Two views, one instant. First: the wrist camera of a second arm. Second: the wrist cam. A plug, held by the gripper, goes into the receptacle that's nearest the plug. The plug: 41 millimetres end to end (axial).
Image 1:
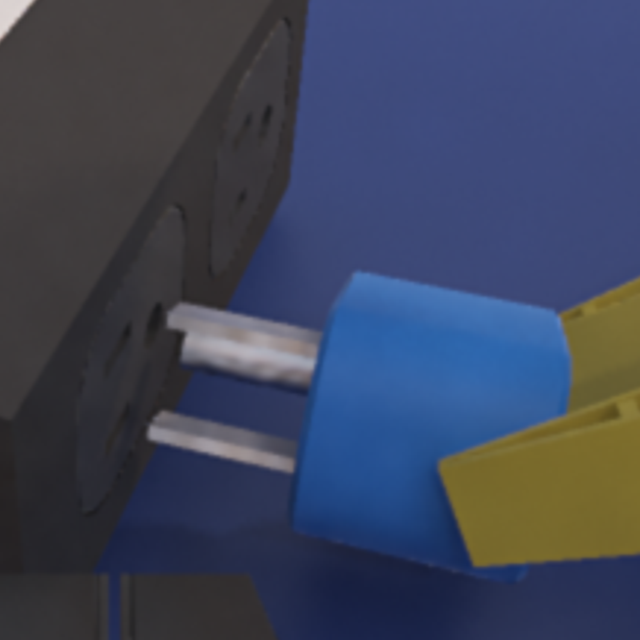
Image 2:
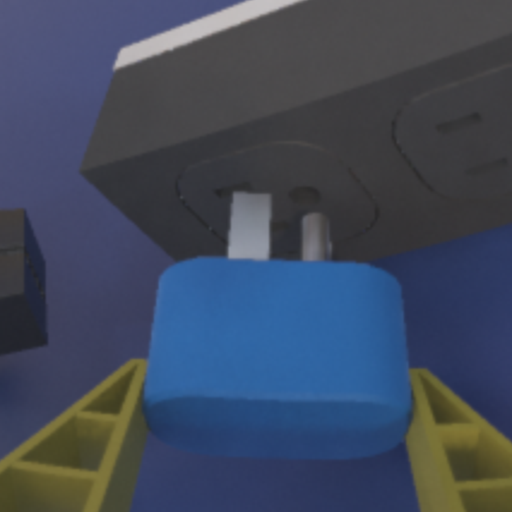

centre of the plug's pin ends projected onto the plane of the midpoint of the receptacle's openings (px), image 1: (139, 350)

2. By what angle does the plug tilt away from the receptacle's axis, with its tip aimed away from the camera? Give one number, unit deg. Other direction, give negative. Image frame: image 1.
-3.4

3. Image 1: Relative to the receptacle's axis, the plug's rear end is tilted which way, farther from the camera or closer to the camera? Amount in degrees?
3.4° farther
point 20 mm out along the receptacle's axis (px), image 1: (304, 409)
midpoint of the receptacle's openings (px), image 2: (276, 203)

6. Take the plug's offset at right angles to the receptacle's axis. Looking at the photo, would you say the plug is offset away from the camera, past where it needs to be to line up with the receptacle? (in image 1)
Yes

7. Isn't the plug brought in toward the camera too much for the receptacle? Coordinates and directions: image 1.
No
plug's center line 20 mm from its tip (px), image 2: (279, 313)

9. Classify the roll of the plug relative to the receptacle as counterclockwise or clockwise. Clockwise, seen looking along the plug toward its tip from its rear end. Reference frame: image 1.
clockwise
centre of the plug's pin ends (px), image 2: (281, 218)
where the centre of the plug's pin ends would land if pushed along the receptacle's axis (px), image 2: (284, 201)

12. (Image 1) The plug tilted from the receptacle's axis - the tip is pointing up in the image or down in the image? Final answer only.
down

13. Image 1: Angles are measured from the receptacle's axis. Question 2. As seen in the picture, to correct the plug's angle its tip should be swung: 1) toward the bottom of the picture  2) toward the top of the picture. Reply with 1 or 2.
2
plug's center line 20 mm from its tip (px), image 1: (345, 397)
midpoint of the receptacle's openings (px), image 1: (134, 359)
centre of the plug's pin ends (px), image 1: (171, 359)
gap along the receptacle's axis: 3.8 mm
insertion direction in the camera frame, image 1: [-0.93, -0.26, 0.28]
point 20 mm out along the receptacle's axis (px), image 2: (264, 297)
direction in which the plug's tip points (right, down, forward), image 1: [-0.96, -0.20, 0.22]

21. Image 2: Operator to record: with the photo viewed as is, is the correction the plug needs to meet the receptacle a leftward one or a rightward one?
Leftward

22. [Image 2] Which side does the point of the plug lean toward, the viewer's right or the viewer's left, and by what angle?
The viewer's left, 4.1°
